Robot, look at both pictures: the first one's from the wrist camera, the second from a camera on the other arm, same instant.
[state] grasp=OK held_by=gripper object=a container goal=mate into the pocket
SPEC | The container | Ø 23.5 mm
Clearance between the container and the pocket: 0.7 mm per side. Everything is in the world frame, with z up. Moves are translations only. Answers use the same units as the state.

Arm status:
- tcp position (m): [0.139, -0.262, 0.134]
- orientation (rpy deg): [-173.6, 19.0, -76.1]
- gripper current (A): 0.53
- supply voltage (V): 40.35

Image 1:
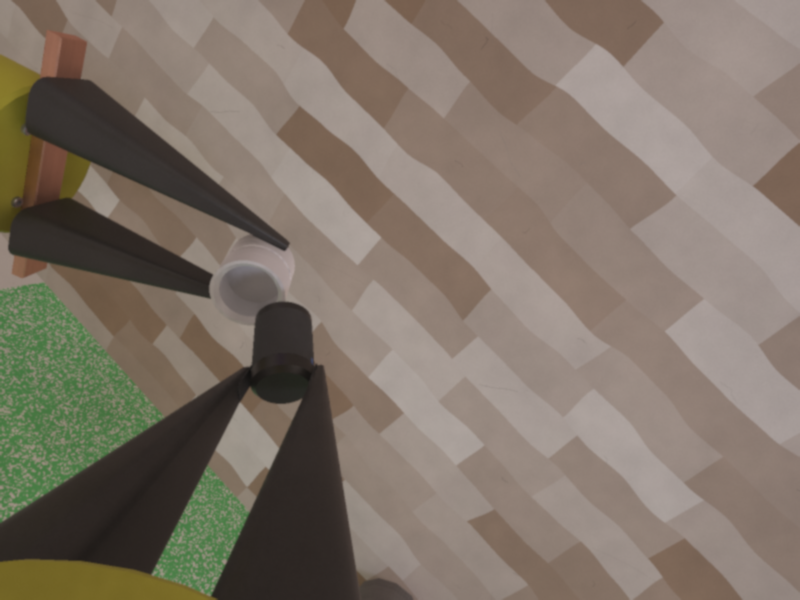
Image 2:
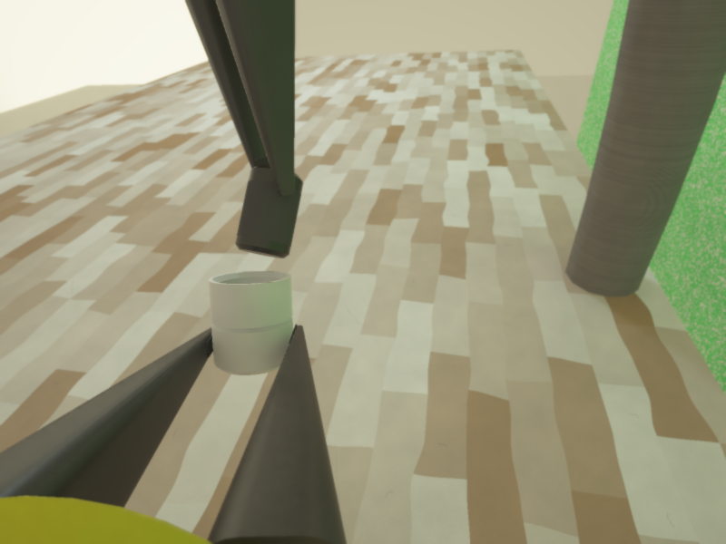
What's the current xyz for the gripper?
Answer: [0.139, -0.262, 0.134]
